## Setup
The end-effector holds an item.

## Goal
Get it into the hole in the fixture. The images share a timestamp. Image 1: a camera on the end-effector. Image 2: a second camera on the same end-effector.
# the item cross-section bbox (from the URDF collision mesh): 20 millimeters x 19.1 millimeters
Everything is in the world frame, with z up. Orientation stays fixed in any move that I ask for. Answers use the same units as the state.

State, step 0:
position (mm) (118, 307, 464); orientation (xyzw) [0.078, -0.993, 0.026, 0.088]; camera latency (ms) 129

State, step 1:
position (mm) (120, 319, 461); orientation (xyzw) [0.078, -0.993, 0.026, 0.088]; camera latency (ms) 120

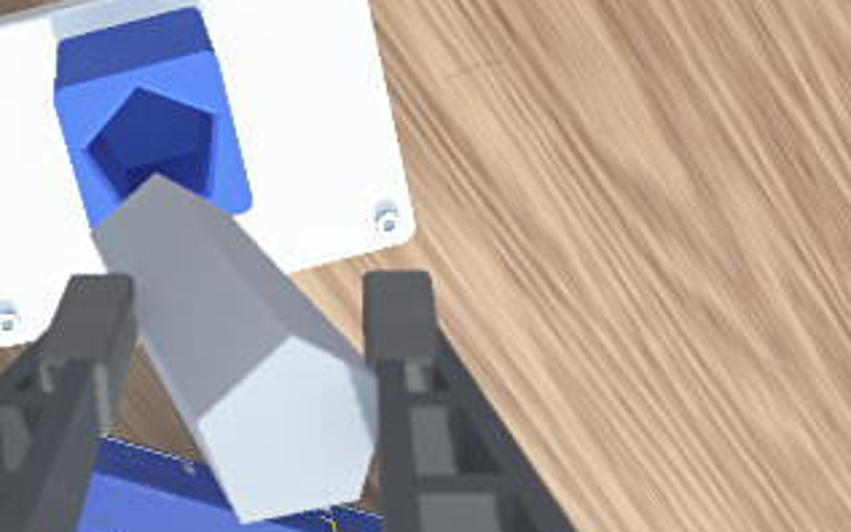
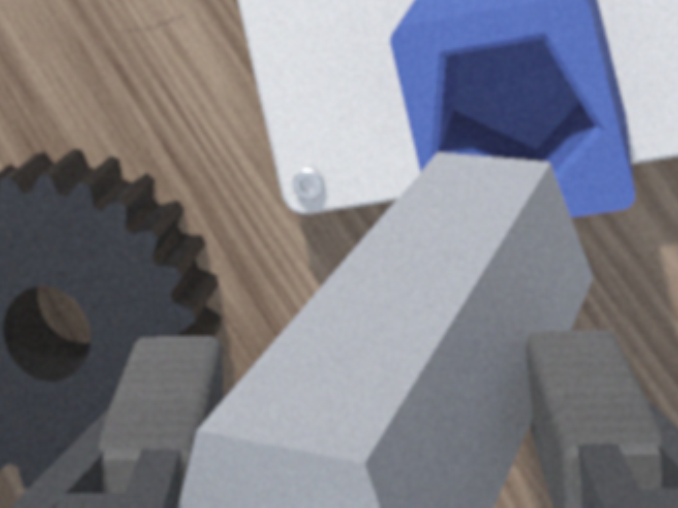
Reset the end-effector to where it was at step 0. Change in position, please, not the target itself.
(-2, -12, 3)

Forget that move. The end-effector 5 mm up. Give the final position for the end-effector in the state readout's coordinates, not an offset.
(120, 319, 466)
